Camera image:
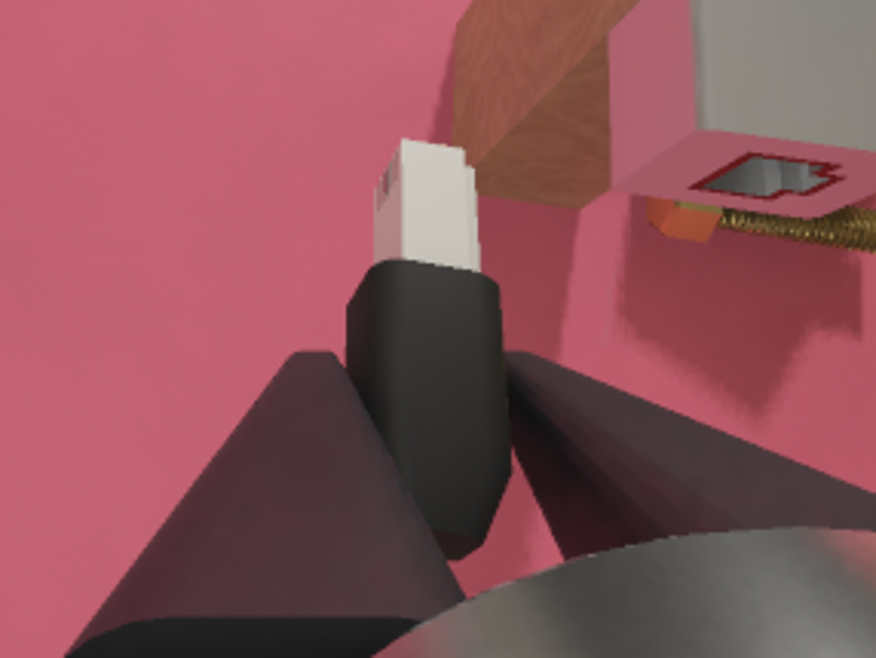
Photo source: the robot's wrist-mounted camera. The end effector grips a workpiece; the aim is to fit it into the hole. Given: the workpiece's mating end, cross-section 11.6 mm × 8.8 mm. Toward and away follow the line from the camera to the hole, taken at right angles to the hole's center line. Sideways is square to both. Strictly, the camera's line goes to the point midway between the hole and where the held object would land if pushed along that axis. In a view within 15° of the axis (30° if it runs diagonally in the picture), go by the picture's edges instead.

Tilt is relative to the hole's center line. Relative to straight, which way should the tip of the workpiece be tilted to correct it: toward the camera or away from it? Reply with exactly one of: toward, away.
toward
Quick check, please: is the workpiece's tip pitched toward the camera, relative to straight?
No
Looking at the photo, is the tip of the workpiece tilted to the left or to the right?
To the left.
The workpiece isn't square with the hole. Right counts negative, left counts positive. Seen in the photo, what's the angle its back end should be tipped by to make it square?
5.1°
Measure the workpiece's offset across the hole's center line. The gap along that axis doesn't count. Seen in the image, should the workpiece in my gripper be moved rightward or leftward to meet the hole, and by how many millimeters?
Rightward, 34.5 mm
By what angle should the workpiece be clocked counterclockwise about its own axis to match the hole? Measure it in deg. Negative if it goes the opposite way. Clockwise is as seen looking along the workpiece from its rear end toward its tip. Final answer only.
2.9
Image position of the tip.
(416, 169)
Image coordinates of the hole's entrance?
(760, 177)
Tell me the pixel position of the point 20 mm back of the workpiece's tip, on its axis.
(420, 339)
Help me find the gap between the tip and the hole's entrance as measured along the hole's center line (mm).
4.6
